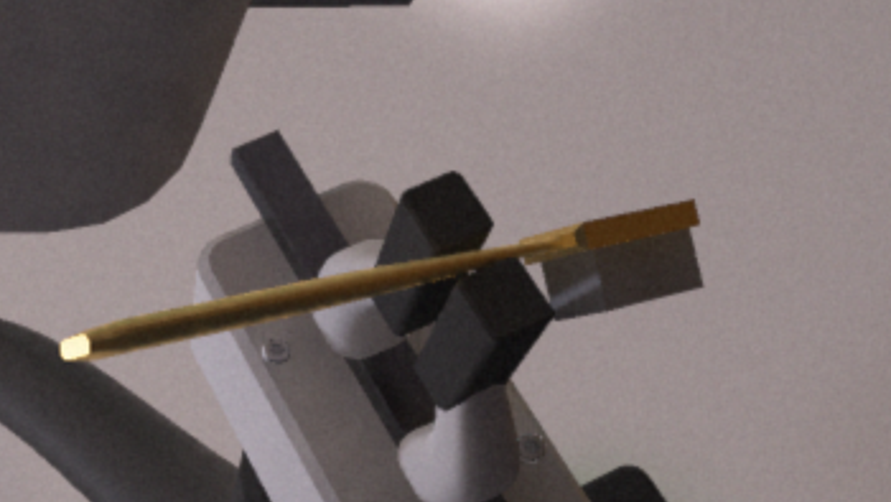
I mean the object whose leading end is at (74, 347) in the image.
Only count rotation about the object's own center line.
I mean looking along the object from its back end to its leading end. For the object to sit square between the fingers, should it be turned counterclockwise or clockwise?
clockwise
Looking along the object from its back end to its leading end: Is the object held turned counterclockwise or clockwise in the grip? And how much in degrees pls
24.6° counterclockwise
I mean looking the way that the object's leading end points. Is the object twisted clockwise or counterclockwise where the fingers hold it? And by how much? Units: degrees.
24.6° counterclockwise
